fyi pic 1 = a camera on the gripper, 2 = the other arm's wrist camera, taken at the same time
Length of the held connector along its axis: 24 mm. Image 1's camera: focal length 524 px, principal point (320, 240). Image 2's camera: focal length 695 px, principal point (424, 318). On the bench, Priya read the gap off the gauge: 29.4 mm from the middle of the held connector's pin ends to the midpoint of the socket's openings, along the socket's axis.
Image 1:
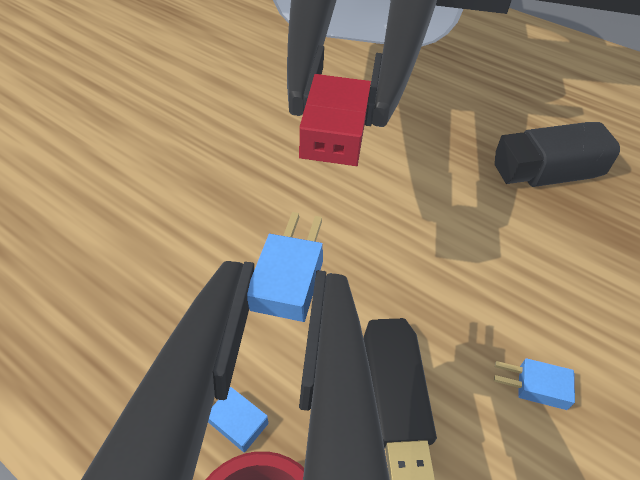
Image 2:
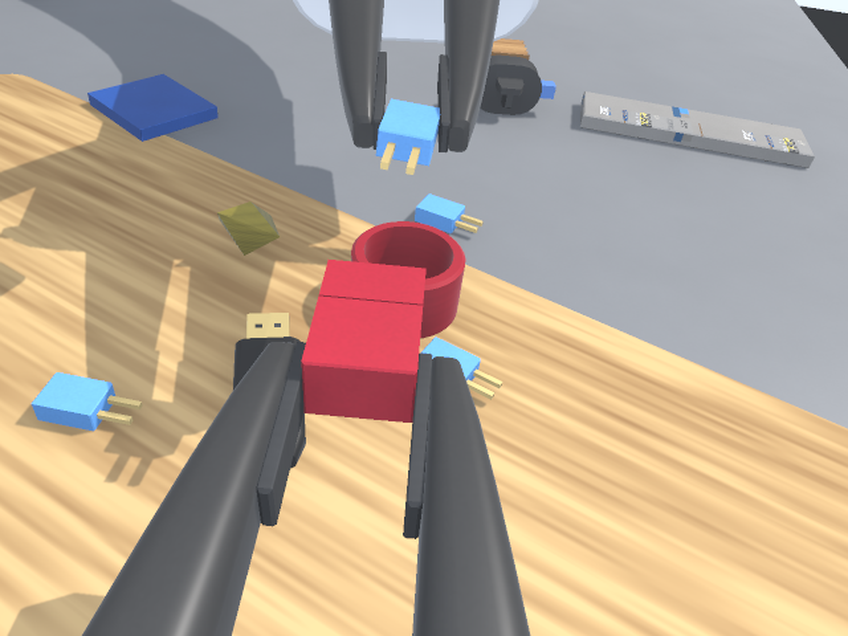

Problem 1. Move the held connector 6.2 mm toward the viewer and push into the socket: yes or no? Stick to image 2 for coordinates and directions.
No. That move goes the wrong way. Tilt the held connector's tail end 5° to the left, pivoting on its tip. Roll it 4° clockwise, as seen from its tail end. Shift the held connector 6.2 mm away from the viewer. Then push it straight in.
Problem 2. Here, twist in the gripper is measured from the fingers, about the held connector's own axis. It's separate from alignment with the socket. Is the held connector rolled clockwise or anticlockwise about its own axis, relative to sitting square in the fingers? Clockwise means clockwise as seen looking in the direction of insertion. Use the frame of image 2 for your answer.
Anticlockwise
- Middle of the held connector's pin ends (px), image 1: (307, 216)
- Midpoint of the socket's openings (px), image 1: (329, 148)
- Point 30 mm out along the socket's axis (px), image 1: (309, 237)
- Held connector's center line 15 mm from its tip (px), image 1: (287, 272)
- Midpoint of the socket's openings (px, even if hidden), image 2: (376, 288)
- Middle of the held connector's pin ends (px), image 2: (397, 168)
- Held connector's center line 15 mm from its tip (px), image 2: (408, 133)
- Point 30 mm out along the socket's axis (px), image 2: (392, 194)
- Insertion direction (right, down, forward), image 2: [-0.05, 0.66, -0.75]
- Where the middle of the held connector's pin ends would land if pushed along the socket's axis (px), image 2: (382, 259)
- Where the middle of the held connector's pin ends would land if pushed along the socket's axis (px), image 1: (327, 129)
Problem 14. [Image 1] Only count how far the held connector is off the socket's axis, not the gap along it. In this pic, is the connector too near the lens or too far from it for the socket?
Too near
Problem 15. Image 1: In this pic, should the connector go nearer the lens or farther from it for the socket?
Farther
